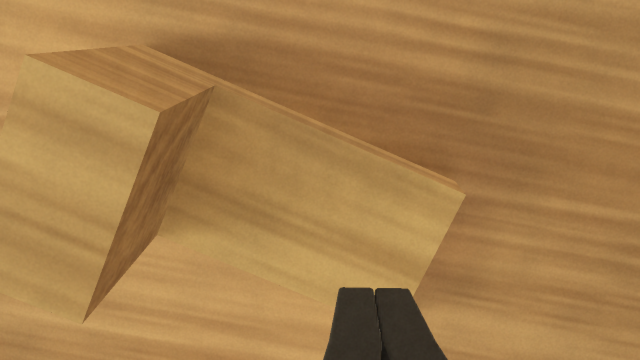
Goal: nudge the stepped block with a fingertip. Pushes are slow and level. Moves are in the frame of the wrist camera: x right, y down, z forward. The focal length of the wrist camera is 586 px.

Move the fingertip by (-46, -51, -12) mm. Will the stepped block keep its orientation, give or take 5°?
No.

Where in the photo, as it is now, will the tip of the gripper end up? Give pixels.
(139, 67)
